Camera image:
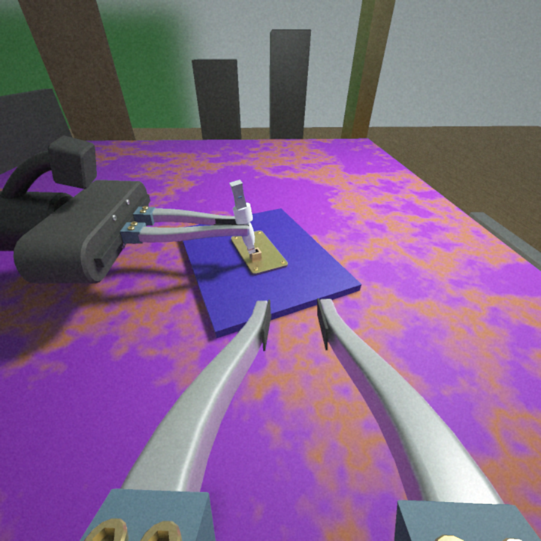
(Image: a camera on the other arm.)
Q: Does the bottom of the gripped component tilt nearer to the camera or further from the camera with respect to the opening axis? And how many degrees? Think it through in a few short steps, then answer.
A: If it were straight, the gripped component would be seen about 56° from end-on
It's seen about 52° from end-on
Its back end leans 56 - 52 = 4° nearer to the camera, so its bottom points further from the camera
=> 4° further

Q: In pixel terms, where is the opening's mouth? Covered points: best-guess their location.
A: [255, 251]

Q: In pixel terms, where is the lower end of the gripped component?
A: [251, 251]

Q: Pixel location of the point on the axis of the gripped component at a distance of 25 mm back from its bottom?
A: [247, 232]

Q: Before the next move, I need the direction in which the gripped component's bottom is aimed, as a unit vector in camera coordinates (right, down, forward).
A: [0.14, 0.72, 0.68]

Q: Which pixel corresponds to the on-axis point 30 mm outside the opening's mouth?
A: [254, 226]

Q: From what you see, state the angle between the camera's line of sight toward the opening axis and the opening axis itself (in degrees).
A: 56

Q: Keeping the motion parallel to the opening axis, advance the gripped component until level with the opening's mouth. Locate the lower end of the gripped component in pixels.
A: [251, 252]
